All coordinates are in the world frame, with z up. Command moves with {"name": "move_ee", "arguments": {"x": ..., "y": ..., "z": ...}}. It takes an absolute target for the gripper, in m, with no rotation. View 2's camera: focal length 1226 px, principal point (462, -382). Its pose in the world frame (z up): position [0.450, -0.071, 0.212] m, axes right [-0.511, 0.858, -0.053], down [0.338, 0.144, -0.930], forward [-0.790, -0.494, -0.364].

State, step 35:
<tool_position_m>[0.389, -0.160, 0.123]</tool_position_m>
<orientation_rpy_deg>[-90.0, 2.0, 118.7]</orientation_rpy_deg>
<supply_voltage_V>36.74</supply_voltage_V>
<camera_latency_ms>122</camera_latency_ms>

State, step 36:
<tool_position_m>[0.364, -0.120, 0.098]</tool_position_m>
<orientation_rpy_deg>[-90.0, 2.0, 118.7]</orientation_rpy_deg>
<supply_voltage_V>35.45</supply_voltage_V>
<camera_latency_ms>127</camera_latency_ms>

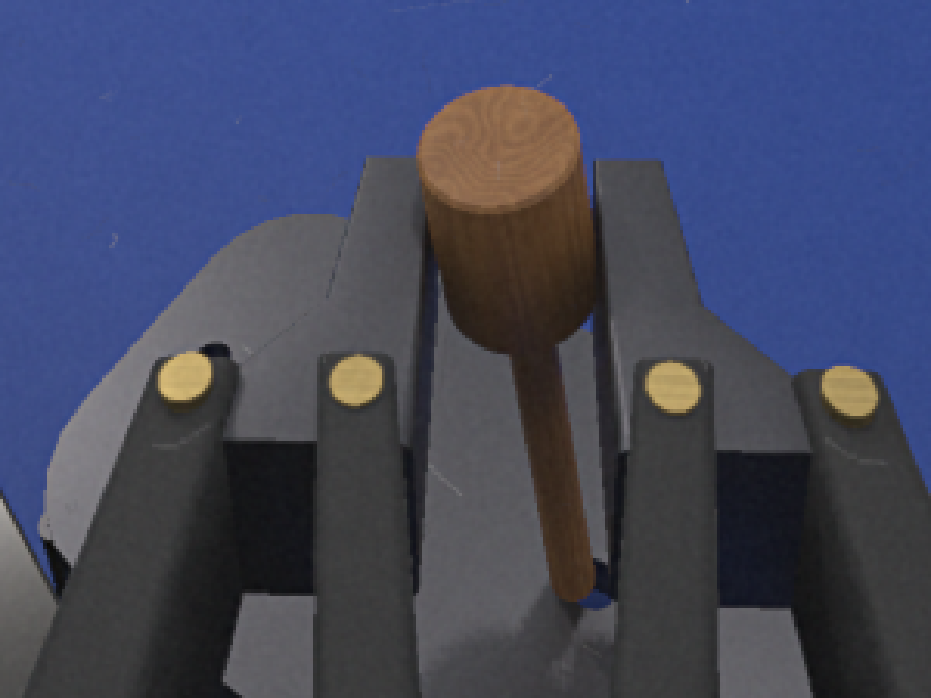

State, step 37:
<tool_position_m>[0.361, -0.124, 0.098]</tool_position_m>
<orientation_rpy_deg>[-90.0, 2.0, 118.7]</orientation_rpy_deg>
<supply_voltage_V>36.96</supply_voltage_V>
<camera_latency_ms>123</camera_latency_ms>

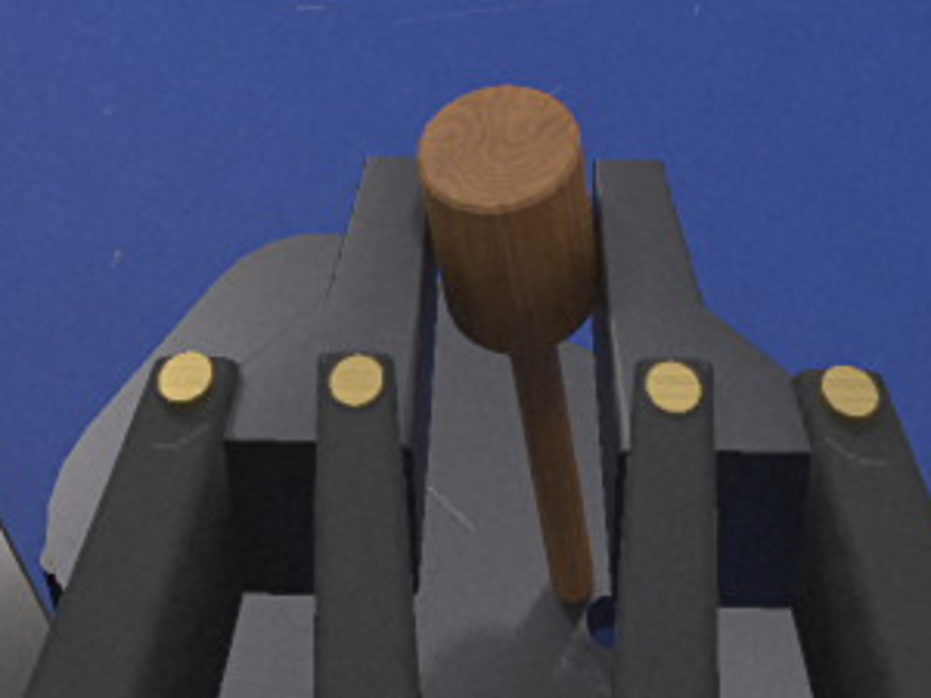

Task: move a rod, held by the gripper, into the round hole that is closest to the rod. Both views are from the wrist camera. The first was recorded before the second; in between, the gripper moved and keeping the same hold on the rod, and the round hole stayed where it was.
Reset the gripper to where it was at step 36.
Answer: {"name": "move_ee", "arguments": {"x": 0.364, "y": -0.120, "z": 0.098}}
